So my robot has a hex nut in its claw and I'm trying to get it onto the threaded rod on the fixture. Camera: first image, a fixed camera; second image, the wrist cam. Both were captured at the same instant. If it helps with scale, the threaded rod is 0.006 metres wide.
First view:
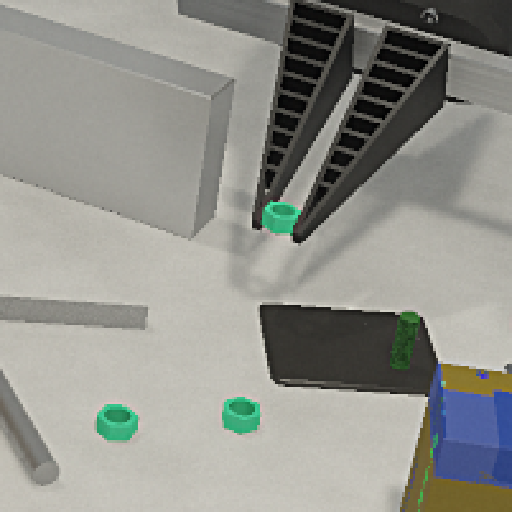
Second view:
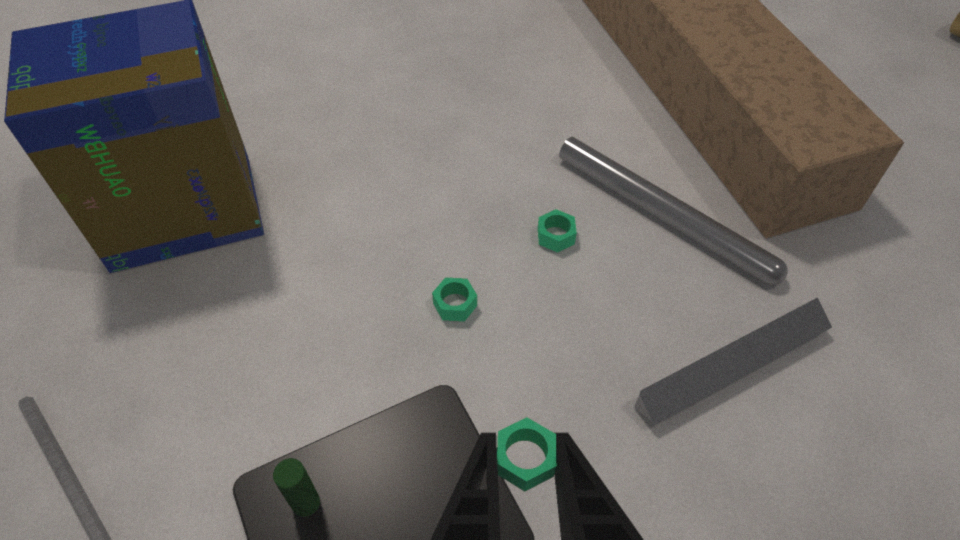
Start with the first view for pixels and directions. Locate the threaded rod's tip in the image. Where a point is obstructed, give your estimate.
(410, 315)
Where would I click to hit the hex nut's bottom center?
(280, 226)
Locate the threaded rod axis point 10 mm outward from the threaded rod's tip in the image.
(418, 285)
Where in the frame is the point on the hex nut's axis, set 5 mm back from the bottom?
(283, 210)
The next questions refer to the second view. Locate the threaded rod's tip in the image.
(288, 472)
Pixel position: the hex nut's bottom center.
(525, 460)
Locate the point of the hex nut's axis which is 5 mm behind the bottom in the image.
(526, 448)
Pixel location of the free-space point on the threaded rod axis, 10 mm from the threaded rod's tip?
(276, 451)
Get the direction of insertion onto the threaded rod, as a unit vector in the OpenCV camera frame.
[0.00, 0.60, 0.80]
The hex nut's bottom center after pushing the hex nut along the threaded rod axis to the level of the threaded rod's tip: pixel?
(521, 486)
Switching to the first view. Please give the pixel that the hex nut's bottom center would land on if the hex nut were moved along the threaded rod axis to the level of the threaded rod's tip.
(273, 264)
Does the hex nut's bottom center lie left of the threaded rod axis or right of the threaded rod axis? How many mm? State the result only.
42 mm left
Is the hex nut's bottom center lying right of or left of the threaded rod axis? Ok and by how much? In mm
42 mm left
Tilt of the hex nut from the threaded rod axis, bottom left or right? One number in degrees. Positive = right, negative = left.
0
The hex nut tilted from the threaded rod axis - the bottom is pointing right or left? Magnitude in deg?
0°
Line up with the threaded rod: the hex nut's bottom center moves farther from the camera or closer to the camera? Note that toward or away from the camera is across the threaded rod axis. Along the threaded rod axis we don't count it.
closer
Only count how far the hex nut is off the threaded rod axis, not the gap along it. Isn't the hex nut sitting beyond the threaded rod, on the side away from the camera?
Yes
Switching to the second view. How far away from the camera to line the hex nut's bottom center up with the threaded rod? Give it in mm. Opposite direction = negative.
15
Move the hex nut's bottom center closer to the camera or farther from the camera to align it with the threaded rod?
farther
